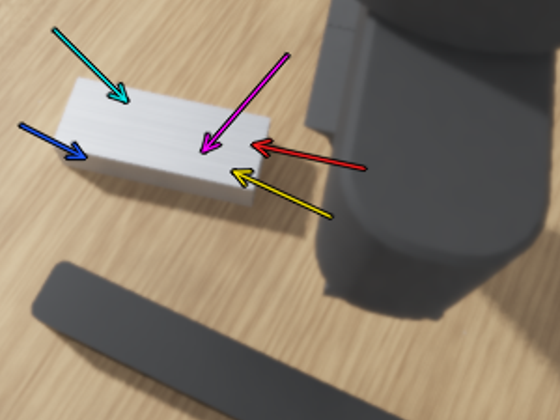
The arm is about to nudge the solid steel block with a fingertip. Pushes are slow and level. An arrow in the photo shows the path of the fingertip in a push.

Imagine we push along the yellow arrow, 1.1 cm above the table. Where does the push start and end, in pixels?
From (330, 216) to (234, 172)

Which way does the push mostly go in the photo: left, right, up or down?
left

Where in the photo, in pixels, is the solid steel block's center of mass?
(164, 141)

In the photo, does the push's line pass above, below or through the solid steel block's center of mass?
Through it

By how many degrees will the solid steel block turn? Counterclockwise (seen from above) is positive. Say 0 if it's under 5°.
0
